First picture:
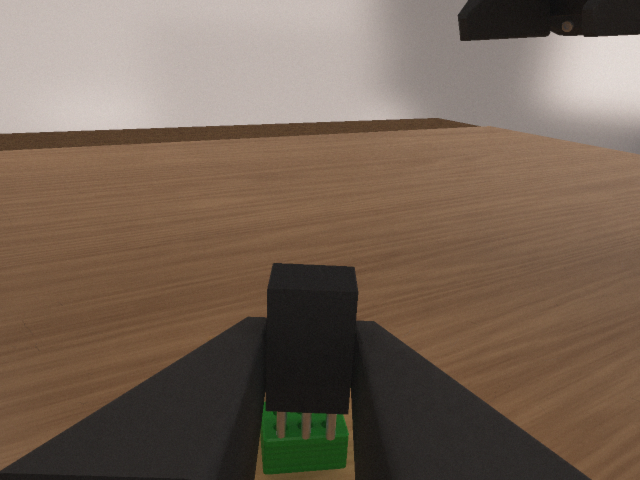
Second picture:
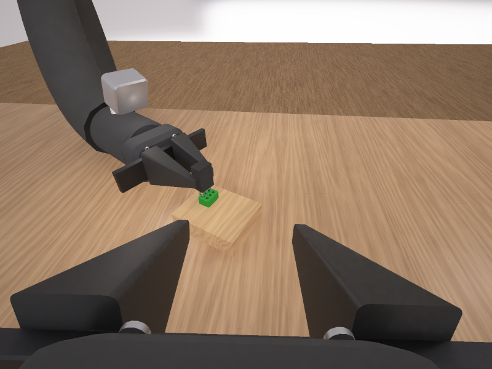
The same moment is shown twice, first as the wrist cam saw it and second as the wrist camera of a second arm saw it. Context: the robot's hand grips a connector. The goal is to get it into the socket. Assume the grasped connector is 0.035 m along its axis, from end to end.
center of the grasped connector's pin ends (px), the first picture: (305, 427)
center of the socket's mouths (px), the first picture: (303, 416)
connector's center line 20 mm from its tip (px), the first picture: (310, 345)
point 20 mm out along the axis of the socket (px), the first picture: (307, 336)
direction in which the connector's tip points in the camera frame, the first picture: [-0.05, 0.94, 0.35]
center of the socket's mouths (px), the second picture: (208, 194)
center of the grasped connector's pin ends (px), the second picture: (205, 192)
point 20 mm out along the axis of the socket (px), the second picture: (205, 178)
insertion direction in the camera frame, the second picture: [0.01, 0.77, 0.64]
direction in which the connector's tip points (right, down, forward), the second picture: [0.01, 0.77, 0.64]
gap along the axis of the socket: 0.1 mm
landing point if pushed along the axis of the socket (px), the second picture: (205, 192)
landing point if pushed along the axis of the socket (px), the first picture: (305, 428)

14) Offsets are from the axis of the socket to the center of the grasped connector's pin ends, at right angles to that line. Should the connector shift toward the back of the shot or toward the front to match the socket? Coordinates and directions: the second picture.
Toward the front

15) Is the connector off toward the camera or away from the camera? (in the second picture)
away from the camera

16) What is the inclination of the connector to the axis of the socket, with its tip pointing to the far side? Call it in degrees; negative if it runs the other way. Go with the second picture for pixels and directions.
0.0

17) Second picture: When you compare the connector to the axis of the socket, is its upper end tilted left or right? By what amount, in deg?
0.0 deg

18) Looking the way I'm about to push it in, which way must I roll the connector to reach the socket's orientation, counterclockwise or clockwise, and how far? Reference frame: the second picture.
Counterclockwise, 9.1°.

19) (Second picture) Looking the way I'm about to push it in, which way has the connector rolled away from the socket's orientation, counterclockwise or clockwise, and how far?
Clockwise, 9.1°.

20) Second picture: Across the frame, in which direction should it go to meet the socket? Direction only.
right

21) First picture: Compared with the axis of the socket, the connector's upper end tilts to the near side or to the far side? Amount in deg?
0.0 deg
